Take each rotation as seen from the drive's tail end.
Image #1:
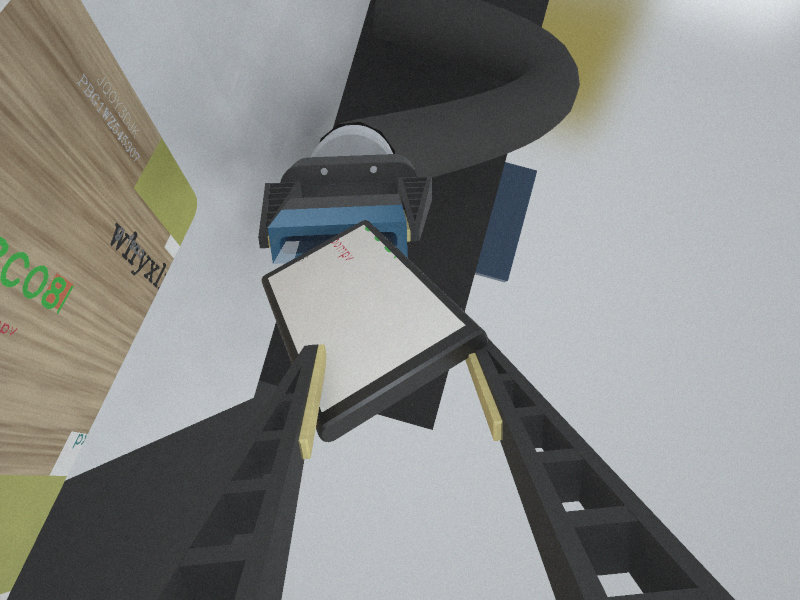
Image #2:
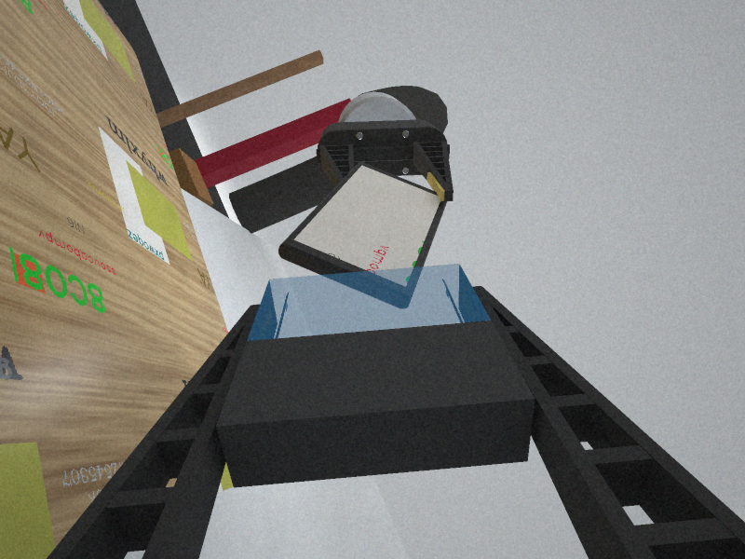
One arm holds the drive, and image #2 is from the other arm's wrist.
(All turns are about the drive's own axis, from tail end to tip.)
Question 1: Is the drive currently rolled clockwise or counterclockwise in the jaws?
Counterclockwise
